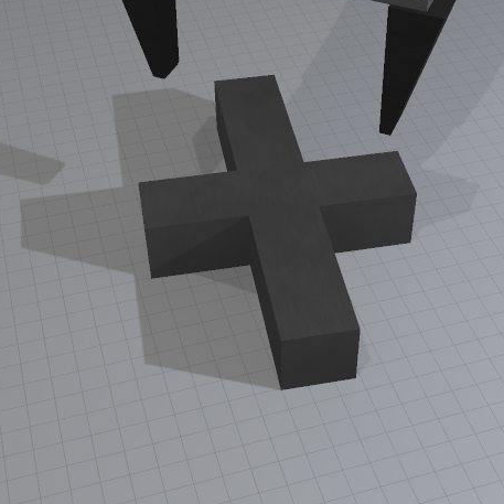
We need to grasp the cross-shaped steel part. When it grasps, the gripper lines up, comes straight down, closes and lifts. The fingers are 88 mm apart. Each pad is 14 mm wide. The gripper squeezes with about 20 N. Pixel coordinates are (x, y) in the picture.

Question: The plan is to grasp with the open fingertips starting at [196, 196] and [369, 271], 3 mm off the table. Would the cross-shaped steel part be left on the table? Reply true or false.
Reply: false
